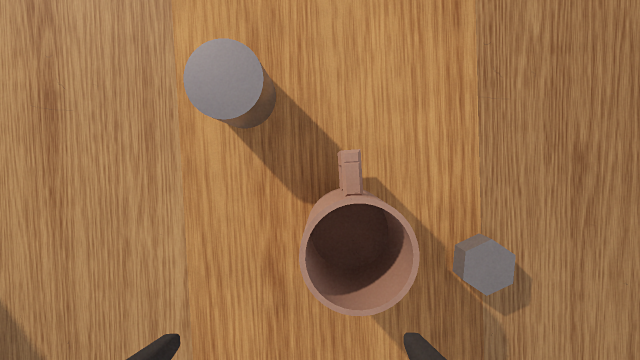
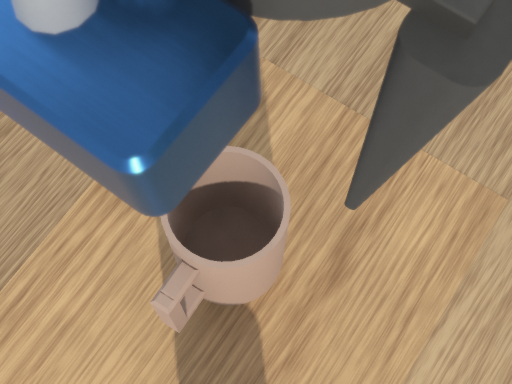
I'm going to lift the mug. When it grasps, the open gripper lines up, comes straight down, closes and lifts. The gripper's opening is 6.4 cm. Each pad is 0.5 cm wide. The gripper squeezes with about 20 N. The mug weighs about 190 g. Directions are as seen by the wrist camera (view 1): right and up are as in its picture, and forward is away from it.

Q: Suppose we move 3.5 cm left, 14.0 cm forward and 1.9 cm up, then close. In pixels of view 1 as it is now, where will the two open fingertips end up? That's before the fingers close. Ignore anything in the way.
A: (206, 221) and (303, 220)

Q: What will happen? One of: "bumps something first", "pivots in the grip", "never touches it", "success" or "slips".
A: bumps something first
